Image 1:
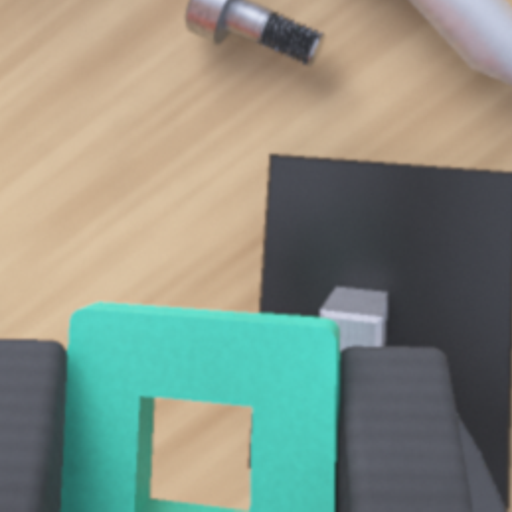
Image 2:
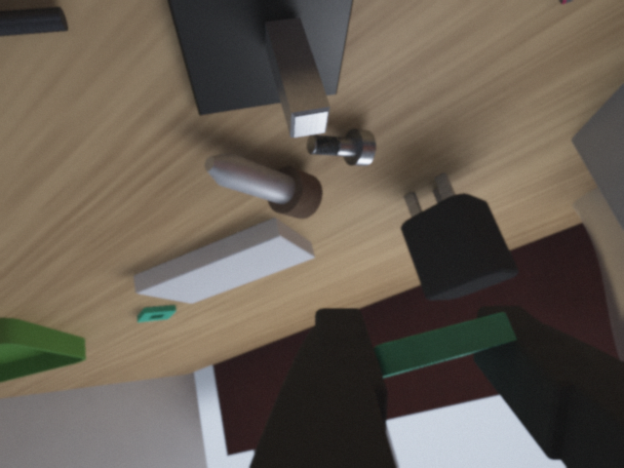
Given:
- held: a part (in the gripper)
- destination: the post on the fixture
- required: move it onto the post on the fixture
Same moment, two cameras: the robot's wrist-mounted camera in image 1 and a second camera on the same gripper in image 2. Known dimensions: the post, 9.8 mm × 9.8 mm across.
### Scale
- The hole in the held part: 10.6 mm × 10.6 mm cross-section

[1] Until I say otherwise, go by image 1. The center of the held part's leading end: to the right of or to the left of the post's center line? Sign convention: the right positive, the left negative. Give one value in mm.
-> -10
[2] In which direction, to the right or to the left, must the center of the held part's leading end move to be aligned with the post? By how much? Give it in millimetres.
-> 10 mm right
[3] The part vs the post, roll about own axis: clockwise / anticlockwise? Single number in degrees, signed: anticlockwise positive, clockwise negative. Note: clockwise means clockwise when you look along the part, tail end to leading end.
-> 2
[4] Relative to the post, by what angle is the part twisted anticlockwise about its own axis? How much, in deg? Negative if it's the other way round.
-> 2
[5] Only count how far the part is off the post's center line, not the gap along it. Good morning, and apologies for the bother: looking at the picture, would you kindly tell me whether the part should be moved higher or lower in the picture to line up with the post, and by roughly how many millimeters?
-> Lower, by 1 mm
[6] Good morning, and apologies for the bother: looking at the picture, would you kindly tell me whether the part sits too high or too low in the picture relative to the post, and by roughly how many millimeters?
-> Too high, by 1 mm
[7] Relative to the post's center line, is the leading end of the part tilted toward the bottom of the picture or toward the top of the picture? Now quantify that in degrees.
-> 0°
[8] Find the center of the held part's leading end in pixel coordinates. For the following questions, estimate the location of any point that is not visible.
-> (206, 445)
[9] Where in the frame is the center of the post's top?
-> (349, 346)
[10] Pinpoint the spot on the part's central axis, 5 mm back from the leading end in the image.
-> (193, 462)
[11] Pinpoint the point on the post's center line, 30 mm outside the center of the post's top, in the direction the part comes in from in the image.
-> (332, 391)
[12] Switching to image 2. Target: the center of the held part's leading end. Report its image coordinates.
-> (423, 338)
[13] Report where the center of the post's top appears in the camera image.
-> (310, 125)
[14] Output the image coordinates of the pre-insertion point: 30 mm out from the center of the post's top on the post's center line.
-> (343, 231)
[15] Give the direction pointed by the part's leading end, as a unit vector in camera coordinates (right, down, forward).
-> [-0.25, -0.90, 0.36]
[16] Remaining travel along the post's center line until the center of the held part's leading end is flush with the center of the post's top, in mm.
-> 57 mm
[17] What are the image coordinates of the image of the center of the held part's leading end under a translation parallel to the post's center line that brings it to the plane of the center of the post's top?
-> (346, 118)
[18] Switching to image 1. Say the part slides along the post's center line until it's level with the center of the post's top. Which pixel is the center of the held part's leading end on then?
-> (288, 338)
